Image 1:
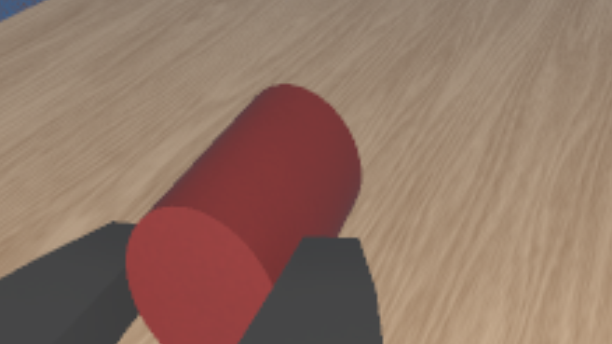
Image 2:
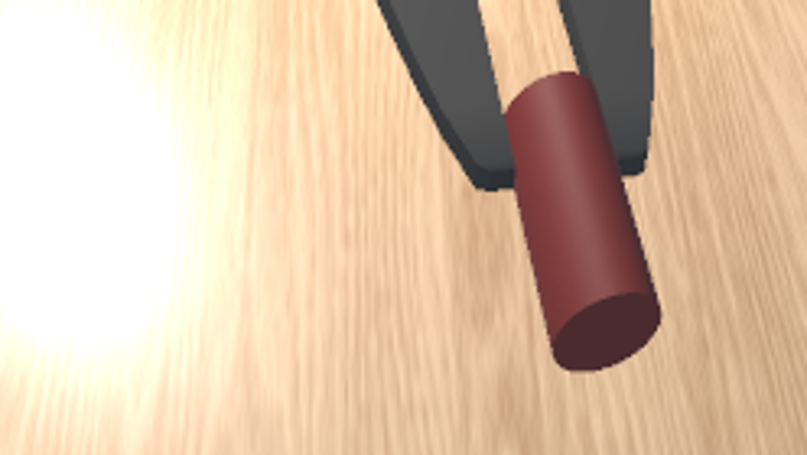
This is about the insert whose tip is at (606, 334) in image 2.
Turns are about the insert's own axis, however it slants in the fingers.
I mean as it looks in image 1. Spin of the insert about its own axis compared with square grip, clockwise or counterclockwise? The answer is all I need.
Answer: Counterclockwise
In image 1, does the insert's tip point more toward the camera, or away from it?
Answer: Away
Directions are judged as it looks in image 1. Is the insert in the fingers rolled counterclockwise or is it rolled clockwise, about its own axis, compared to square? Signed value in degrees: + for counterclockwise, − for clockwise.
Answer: 21
